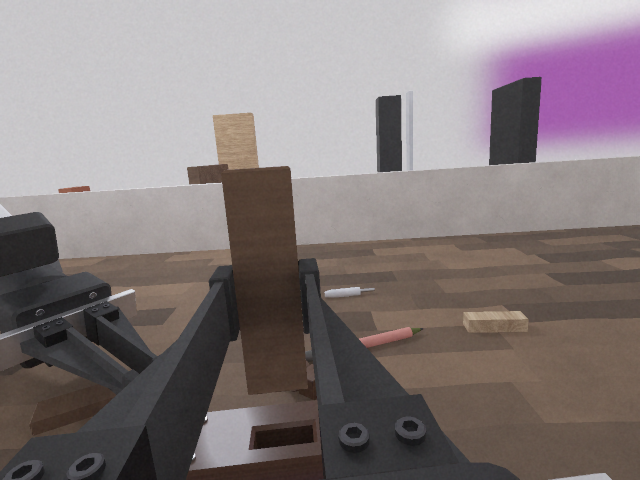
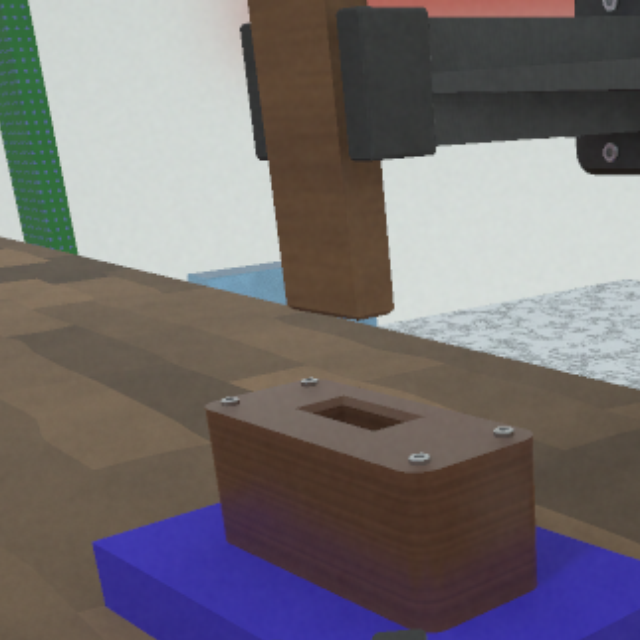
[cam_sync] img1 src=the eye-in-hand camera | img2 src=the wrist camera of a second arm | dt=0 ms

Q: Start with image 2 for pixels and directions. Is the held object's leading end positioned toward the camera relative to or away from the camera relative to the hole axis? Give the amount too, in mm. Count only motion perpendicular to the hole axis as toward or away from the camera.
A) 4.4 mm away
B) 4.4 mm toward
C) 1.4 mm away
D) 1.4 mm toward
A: D
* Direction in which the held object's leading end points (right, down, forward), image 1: [0.06, 0.97, 0.22]
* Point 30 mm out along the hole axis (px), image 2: [343, 266]
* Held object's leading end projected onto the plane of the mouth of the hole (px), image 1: [283, 430]
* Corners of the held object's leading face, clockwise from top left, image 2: [293, 309], [322, 303], [388, 314], [358, 320]
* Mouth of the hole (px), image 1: [283, 433]
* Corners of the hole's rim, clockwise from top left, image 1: [255, 428], [312, 421], [313, 439], [252, 446]
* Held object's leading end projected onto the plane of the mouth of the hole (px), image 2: [350, 414]
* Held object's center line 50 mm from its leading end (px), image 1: [267, 271]
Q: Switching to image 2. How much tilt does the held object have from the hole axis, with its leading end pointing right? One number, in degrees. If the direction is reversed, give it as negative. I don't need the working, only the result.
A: 0.4
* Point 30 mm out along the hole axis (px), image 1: [277, 370]
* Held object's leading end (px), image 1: [278, 386]
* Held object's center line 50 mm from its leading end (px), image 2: [309, 34]
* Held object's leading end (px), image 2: [339, 311]
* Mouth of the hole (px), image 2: [358, 412]
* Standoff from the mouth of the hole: 21.3 mm
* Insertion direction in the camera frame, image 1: [0.06, 0.97, 0.23]
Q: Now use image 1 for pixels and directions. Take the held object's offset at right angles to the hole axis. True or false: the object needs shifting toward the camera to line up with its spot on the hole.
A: True
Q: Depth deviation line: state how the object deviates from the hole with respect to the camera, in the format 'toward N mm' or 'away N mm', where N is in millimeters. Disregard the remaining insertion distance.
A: away 2.1 mm
